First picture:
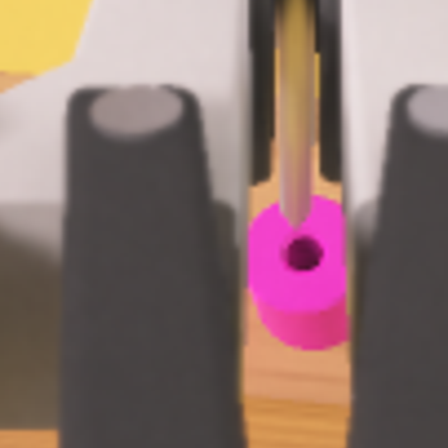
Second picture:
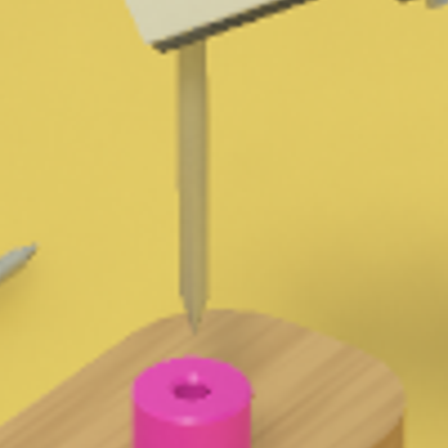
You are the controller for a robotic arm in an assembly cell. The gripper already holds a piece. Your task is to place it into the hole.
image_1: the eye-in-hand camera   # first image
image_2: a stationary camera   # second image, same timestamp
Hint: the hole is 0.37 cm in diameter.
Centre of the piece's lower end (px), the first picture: (296, 228)
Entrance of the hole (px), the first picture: (303, 251)
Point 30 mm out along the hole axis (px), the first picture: (264, 118)
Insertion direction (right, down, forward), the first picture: [0.04, 0.46, 0.89]
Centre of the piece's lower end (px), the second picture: (194, 333)
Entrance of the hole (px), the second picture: (191, 387)
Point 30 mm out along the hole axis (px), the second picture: (194, 135)
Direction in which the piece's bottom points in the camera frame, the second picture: [-0.01, 0.93, 0.36]
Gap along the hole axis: 6.7 mm
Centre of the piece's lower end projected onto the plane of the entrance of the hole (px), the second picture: (194, 388)
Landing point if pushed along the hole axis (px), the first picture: (304, 254)

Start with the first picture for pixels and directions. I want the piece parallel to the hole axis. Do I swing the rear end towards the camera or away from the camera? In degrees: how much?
3° towards

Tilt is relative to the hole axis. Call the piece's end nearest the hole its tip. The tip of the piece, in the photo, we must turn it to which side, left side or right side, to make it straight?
right

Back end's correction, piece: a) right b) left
b

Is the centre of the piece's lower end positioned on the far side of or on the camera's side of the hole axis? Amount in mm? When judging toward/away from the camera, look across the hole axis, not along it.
0.3 mm to the camera's side
